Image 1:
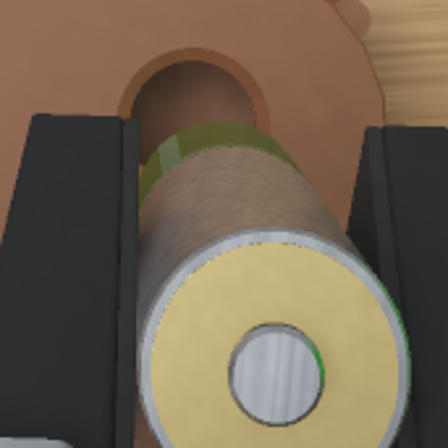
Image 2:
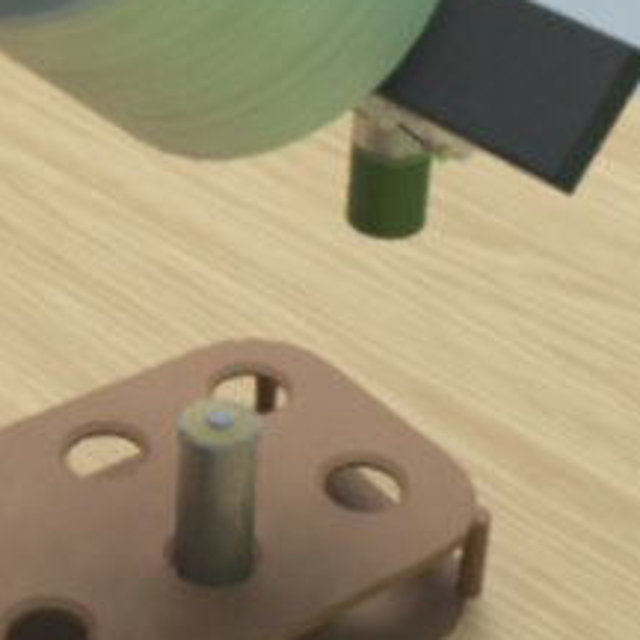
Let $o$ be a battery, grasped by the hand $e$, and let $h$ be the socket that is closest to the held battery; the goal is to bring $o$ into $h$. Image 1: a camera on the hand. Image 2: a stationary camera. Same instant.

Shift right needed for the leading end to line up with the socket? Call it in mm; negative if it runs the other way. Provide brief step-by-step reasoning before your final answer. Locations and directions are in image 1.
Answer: Leading end at (220, 210), socket at (193, 126)
Gap along the axis ≈ 57.7 mm
Pushed straight in, it lands at (193, 127)
Its miss has a component of 0.0 px right
Scale that way ≈ 8.64 px/mm
Offset = 0.0 / 8.64 = 0.0 mm
Final answer: 0.0
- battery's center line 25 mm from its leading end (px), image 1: (241, 272)
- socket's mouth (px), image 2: (362, 481)
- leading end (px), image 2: (385, 220)
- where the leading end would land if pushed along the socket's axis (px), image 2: (362, 481)

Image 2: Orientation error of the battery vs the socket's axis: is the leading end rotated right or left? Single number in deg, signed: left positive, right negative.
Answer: 0
